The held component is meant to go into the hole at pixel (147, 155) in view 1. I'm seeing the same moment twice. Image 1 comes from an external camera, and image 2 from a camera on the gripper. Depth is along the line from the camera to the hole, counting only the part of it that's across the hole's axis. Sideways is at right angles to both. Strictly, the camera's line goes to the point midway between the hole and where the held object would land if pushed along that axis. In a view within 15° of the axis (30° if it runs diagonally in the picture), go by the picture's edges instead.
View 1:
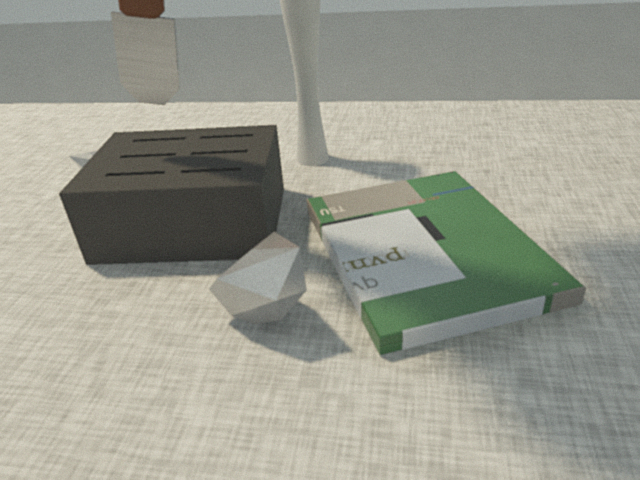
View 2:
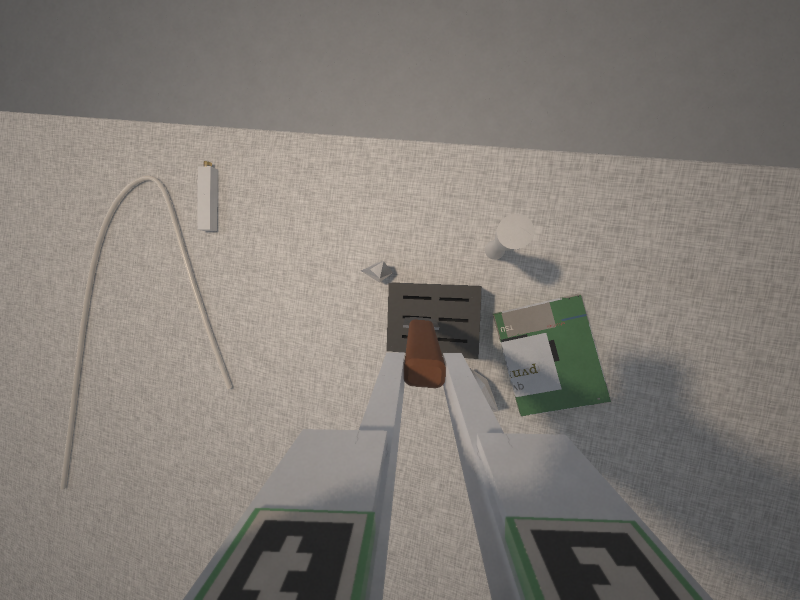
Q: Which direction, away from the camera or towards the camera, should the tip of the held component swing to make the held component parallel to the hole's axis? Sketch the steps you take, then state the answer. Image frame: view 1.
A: Tip at (152,103)
30 mm back along its center line: (144,33)
If it were straight, that would be at (134,32)
The difference has a component of 1.5 px towards the camera
At about 0.52 px/mm, that's 1.5 / 0.52 = 2.9 mm
Its tail end leans asin(2.9 / 30) = 6° that way, so its tip points away from the camera
Answer: towards

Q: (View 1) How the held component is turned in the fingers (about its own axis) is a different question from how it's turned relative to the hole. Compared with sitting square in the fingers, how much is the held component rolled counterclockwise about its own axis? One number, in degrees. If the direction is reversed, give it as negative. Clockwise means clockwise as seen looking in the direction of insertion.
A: -4

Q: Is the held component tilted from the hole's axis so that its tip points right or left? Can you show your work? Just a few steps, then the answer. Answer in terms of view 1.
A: Tip at (152,103)
30 mm back along its center line: (144,33)
If it were straight, that would be at (134,32)
The difference has a component of 9.6 px right
At about 2.55 px/mm, that's 9.6 / 2.55 = 3.8 mm
Its tail end leans asin(3.8 / 30) = 7° that way, so its tip points left
Answer: left

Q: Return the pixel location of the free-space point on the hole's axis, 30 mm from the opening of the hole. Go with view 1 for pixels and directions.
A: (130,90)

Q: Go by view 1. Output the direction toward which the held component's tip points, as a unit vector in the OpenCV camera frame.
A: [-0.09, 0.80, 0.59]

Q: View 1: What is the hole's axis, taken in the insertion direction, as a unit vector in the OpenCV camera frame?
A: [0.06, 0.83, 0.55]

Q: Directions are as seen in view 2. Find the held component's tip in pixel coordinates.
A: (420,318)

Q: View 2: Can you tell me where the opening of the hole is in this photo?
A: (416,317)

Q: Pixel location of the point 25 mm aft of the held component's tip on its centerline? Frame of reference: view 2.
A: (420,324)

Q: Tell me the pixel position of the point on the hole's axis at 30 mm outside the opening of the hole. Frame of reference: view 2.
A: (410,322)

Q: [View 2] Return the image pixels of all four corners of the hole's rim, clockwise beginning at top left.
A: (402,315), (430,316), (430,320), (402,318)

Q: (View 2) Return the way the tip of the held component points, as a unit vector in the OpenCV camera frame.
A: [0.04, -0.08, 1.00]

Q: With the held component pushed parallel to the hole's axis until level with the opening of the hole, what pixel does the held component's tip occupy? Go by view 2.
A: (423,314)

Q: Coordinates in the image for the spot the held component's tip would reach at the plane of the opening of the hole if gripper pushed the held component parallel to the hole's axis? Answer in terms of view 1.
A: (163,152)

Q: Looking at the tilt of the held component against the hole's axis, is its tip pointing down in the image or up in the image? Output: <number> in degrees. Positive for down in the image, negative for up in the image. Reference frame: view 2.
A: -3

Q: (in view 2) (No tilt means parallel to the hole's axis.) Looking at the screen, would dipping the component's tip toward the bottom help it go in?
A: Yes

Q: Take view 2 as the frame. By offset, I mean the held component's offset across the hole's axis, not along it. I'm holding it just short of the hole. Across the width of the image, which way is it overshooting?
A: To the right.

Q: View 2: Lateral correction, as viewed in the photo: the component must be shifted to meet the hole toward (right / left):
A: Left
